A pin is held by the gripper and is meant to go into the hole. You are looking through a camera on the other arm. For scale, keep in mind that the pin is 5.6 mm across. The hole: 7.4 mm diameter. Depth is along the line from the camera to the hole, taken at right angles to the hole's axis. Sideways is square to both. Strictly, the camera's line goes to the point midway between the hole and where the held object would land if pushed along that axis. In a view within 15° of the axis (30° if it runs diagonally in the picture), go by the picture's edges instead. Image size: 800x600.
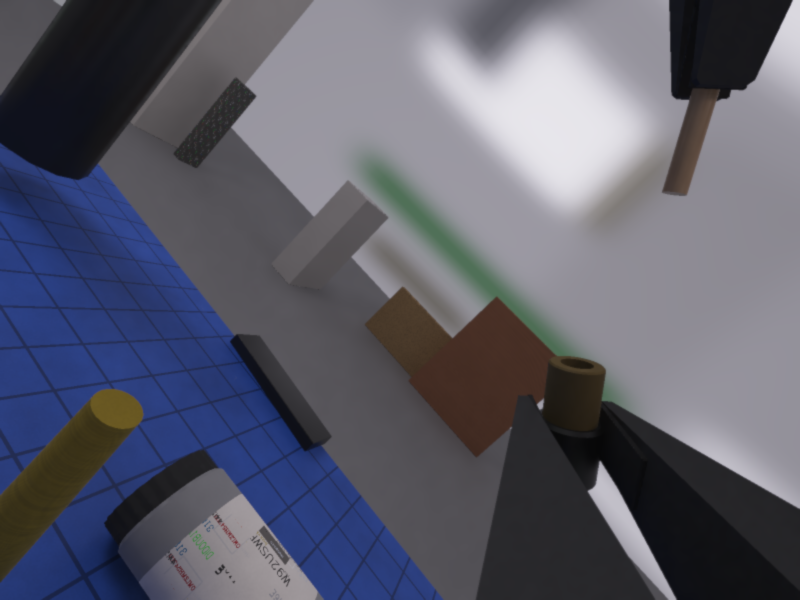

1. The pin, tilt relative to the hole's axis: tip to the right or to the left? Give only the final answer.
left
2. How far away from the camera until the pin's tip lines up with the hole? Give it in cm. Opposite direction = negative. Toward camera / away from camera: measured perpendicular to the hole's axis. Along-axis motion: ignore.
-2.7
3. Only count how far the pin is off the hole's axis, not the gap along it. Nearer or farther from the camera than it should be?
farther
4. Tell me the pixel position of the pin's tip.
(674, 193)
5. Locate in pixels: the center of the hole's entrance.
(576, 363)
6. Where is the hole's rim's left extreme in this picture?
(560, 360)
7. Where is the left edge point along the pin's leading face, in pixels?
(661, 192)
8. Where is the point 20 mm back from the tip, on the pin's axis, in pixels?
(699, 111)
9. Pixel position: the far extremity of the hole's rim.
(578, 359)
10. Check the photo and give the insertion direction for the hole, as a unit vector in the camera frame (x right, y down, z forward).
[-0.06, 0.98, 0.18]
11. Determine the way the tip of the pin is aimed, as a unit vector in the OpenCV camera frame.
[-0.18, 0.96, 0.20]
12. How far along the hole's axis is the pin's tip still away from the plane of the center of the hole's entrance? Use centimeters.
4.1 cm
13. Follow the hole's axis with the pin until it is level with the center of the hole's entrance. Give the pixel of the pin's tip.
(647, 349)
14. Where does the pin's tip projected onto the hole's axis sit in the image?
(602, 181)
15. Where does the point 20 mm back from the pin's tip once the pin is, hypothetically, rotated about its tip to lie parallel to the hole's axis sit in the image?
(688, 110)
